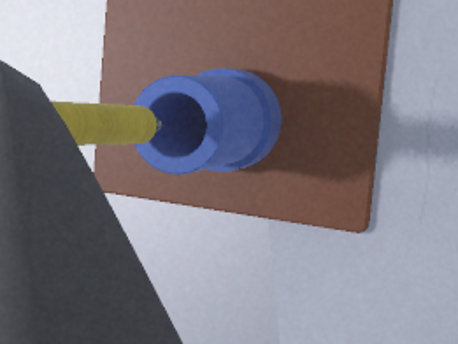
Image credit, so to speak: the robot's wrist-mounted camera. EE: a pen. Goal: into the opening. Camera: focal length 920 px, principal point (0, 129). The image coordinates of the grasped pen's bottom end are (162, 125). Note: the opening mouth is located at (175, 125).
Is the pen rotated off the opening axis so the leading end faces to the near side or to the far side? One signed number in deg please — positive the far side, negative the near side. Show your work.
If it were straight, the pen would be seen about 23° from end-on
It's seen about 26° from end-on
Its rear end leans 26 - 23 = 3° to the far side, so its leading end points to the near side
Answer: -3
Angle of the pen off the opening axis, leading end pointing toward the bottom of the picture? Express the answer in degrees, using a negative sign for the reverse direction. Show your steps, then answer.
Leading end at (162, 125)
30 mm back along its center line: (99, 124)
If it were straight, that would be at (106, 131)
The difference has a component of 7.6 px toward the top of the picture
At about 4.74 px/mm, that's 7.6 / 4.74 = 1.6 mm
Its rear end leans asin(1.6 / 30) = 3° that way, so its leading end points toward the bottom of the picture
Answer: 3
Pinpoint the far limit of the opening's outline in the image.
(145, 128)
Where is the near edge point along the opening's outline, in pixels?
(206, 121)
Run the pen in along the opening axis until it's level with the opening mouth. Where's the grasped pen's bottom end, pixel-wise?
(173, 124)
